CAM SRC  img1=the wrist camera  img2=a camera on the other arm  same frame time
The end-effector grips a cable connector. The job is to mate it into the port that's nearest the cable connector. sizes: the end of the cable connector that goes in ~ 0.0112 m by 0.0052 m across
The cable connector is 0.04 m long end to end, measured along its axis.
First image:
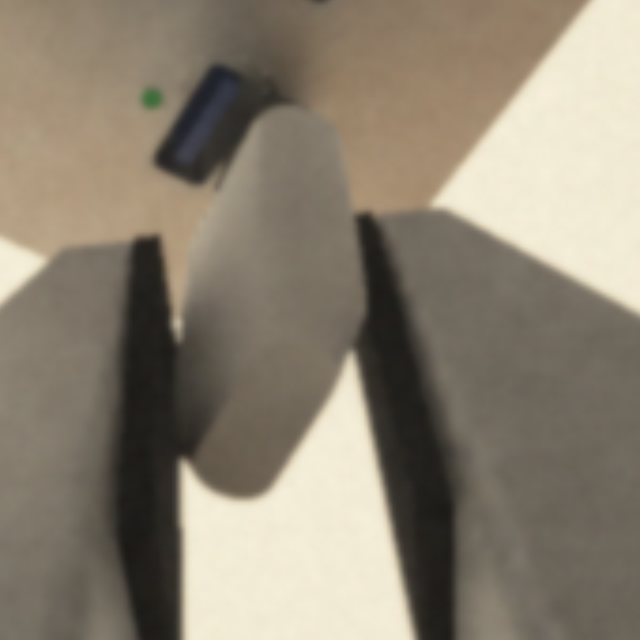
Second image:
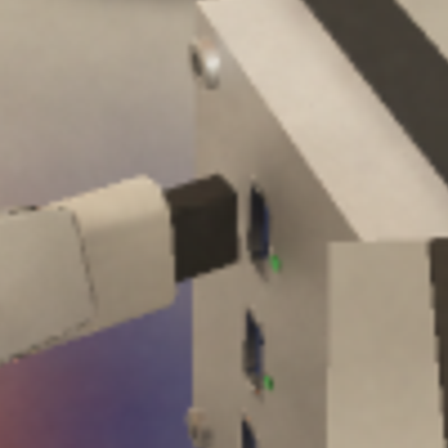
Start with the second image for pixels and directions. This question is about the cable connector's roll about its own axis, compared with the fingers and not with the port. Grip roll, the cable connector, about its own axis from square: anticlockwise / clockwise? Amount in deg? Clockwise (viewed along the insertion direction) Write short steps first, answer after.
Across its tip, its midline runs from (227, 180) to (231, 254)
Square in the fingers, that would run from (216, 174) to (241, 260)
So it's rolled about 32° clockwise
Answer: 32° clockwise
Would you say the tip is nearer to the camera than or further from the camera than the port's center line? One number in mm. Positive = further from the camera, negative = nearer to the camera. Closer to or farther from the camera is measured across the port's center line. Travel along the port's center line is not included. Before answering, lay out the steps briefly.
The second image: tip at (229, 217), port at (259, 234)
The first image: tip at (264, 153), port at (207, 126)
Let g be the gap along the axis, d the offset away from the second image's camera, and s the offset downward in the second image
s ≈ -2.8 mm
In the second image it looks 3.2 mm out along the axis: 0.95 g + 0.31 d = 3.2
In the first image it looks 4.8 mm across the axis (right is positive): 0.99 d - 0.12 s = 4.8
Solving: g = 1.9 mm, d = 4.5 mm
Answer: 4.5
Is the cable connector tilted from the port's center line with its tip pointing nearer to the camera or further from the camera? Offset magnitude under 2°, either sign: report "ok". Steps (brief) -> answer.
If it were straight, the cable connector would be seen about 73° from end-on
It's seen about 69° from end-on
Its tail end leans 73 - 69 = 4° nearer to the camera, so its tip points further from the camera
Answer: Further
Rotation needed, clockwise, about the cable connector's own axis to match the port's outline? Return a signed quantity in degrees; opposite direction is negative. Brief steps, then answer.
Across its tip, its midline runs from (227, 180) to (231, 254)
Matched to the port, that would run from (229, 182) to (229, 251)
So it's rolled about 5° anticlockwise
Answer: 5
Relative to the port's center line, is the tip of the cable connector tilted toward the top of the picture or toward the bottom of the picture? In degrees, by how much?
5° up
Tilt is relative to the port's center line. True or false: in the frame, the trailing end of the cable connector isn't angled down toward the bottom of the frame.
False
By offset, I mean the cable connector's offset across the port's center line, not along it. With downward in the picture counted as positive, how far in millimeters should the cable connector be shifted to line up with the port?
+2.8 mm
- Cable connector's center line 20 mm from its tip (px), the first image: (264, 261)
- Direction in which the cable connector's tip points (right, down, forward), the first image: [0.04, -0.46, 0.89]
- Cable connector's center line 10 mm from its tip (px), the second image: (156, 242)
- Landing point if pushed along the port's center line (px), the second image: (243, 214)
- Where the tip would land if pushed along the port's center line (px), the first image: (262, 143)
